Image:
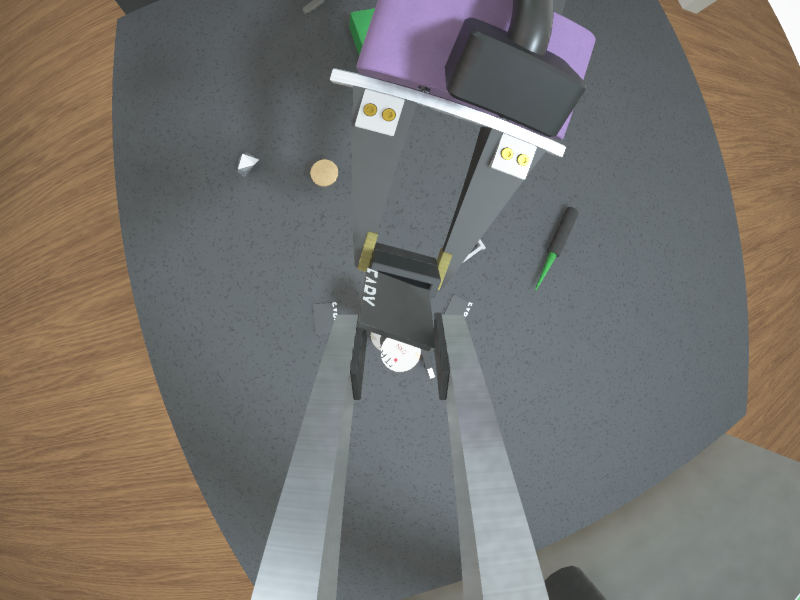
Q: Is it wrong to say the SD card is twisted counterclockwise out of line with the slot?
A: Yes
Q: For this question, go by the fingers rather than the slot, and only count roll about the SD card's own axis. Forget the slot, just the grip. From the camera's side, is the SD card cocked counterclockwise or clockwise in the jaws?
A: clockwise
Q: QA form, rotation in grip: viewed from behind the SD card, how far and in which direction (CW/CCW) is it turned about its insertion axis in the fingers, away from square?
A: 24° CW
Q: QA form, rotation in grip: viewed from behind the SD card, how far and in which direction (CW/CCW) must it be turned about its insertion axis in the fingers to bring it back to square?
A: 24° CCW
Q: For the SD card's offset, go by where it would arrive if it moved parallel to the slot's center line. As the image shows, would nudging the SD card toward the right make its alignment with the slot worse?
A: No
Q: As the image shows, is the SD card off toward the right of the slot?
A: No
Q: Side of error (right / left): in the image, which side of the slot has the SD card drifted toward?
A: Left
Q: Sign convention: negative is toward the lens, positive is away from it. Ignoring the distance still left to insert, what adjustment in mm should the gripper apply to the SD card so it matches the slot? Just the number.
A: 17.5
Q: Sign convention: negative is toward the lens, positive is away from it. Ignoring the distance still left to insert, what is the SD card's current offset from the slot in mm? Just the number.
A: -17.5
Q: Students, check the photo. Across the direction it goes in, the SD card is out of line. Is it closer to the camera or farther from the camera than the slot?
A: Closer
